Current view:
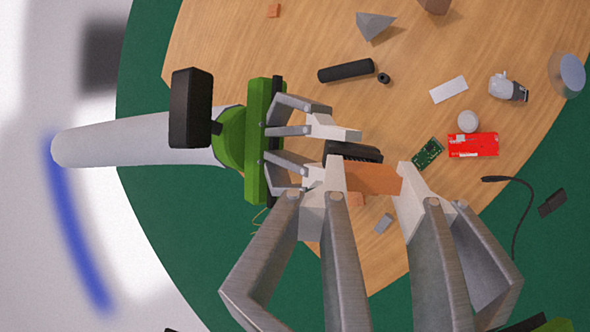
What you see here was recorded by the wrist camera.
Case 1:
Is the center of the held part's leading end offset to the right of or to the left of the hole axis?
right
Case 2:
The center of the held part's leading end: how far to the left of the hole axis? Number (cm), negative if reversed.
-0.4
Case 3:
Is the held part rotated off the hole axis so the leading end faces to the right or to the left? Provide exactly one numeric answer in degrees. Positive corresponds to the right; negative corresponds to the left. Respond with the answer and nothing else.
+5
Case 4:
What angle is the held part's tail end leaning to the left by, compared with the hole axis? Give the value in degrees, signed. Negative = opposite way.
+5
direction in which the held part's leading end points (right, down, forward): [0.17, -0.25, 0.95]
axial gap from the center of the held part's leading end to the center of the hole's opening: 1.0 cm
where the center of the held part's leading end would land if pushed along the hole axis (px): (361, 164)
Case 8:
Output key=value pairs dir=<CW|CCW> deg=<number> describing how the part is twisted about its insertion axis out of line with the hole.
dir=CCW deg=4
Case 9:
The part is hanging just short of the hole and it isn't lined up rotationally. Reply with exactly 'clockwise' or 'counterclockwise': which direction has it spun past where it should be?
counterclockwise
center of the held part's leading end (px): (365, 169)
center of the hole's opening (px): (355, 163)
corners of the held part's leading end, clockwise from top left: (342, 159), (389, 164), (387, 178), (341, 174)
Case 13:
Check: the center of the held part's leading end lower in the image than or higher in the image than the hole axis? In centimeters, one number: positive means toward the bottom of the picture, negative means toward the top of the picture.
+0.1
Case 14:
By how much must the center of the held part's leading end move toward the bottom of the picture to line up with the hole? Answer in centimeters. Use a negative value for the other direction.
-0.1
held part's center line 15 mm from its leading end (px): (369, 177)
